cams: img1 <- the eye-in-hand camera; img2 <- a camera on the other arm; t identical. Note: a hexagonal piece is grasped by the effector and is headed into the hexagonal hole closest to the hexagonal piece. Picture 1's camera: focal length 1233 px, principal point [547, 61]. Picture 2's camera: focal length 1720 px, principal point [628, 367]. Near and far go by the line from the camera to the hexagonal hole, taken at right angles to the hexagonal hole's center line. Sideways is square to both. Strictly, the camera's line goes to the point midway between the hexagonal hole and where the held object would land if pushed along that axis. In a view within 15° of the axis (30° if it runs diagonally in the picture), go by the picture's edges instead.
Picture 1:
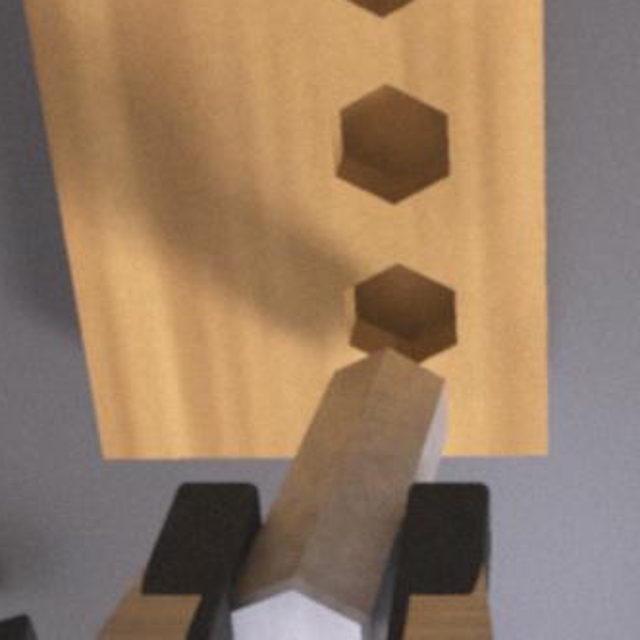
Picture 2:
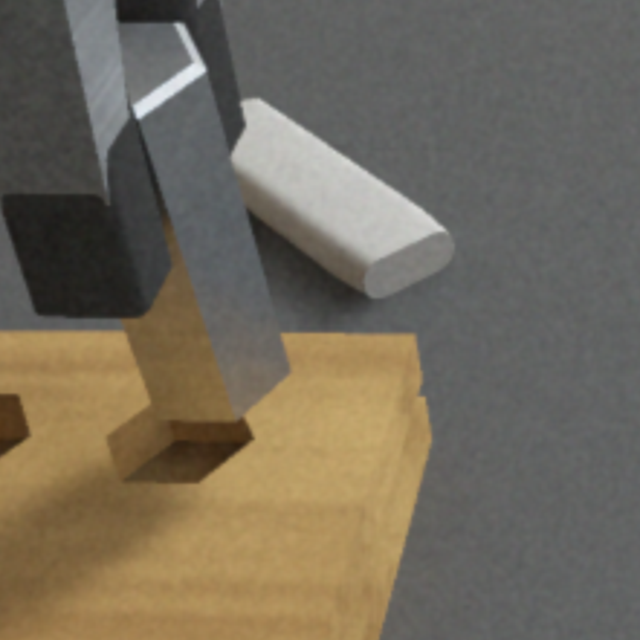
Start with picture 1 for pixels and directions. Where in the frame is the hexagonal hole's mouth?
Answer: [401, 318]
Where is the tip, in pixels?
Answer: [392, 398]
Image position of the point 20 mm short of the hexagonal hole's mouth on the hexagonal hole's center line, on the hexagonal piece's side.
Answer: [376, 442]
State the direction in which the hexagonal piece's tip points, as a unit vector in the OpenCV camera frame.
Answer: [0.12, -0.37, 0.92]
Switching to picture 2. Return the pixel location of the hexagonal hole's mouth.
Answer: [179, 438]
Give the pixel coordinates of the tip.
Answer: [216, 376]
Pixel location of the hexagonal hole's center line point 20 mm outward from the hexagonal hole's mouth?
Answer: [125, 245]
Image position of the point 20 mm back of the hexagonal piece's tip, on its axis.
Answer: [155, 188]
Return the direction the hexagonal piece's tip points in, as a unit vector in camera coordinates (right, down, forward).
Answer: [0.06, 0.71, 0.70]
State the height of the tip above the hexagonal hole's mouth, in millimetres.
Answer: 7.1 mm
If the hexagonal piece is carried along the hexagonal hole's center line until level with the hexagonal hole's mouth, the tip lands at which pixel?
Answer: [233, 441]
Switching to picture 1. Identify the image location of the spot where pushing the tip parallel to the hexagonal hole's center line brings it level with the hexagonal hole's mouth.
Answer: [400, 357]
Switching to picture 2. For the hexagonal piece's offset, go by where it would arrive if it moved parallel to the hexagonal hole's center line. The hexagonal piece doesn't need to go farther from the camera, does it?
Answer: Yes, it does.
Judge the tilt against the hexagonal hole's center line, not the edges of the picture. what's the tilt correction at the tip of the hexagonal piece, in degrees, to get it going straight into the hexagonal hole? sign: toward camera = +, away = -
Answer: +6°
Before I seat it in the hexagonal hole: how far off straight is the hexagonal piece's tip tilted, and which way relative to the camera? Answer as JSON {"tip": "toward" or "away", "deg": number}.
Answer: {"tip": "away", "deg": 6}
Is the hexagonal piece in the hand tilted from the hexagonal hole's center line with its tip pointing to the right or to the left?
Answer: right
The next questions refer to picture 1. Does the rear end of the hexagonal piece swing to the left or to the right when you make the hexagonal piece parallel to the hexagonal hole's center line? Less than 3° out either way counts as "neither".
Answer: right
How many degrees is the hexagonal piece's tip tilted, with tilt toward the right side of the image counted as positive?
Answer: 7°
